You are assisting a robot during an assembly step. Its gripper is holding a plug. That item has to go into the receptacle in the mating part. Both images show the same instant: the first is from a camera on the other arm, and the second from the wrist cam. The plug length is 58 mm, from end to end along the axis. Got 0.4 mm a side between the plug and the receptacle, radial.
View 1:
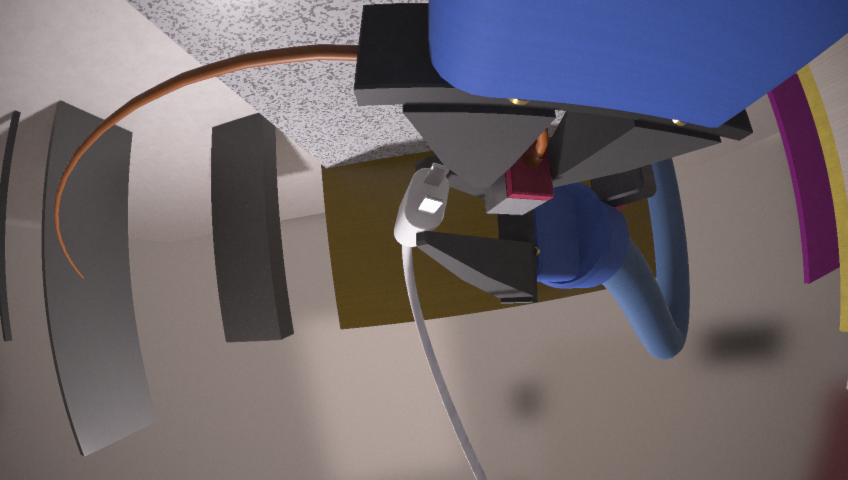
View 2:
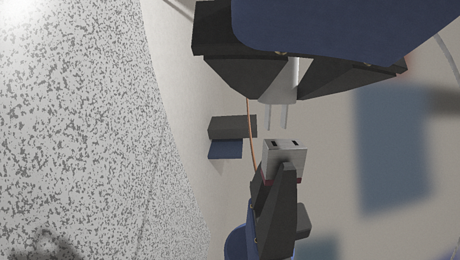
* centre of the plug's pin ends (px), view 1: (438, 182)
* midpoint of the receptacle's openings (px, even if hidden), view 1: (502, 185)
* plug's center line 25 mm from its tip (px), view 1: (424, 202)
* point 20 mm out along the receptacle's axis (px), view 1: (484, 200)
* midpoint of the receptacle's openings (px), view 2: (284, 143)
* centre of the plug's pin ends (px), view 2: (275, 128)
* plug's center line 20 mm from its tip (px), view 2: (277, 99)
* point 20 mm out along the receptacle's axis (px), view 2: (288, 108)
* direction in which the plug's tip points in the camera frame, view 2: [-0.01, 0.95, 0.32]
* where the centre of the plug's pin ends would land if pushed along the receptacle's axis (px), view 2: (274, 129)
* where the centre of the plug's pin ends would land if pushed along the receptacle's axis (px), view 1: (438, 181)

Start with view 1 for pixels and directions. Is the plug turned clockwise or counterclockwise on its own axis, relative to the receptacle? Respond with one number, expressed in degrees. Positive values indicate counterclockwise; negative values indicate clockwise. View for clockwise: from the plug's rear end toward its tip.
13

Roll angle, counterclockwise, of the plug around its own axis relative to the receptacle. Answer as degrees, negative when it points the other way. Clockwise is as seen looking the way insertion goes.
13

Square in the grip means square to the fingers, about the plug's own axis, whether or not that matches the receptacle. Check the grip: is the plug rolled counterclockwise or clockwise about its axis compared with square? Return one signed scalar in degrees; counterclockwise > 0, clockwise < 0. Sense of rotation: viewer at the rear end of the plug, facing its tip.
13

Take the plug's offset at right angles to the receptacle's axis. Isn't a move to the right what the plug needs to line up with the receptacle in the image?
Yes

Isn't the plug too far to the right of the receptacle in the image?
No

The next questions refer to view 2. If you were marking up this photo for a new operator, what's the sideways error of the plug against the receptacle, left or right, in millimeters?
Left, 7.0 mm

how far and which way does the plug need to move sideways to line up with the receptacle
7.0 mm right
